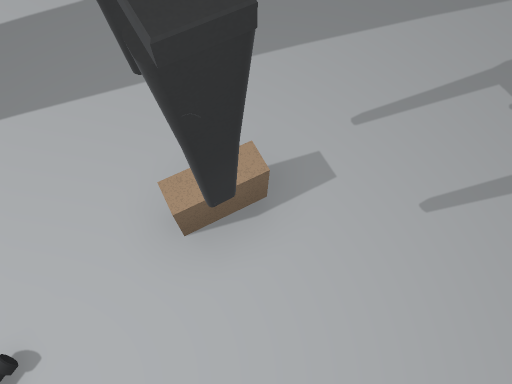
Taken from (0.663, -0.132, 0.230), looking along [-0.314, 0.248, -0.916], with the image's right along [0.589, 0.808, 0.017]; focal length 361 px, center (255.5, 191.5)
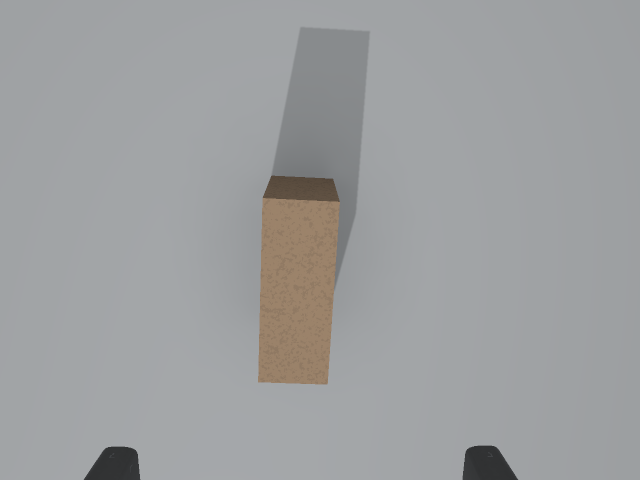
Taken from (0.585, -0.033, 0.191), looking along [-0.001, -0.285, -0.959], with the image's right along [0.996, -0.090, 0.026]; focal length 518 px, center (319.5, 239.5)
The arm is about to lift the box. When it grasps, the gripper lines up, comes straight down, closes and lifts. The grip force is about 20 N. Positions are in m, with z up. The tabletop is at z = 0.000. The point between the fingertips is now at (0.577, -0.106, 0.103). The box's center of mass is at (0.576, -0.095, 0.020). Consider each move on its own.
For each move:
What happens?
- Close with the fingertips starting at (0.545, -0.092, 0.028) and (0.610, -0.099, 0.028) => It's held firmly, and lifts cleanly.
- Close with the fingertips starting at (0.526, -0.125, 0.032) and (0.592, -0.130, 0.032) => It slips out as the fingers close.
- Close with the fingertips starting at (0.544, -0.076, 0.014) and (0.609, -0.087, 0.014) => It's held firmly, and lifts cleanly.
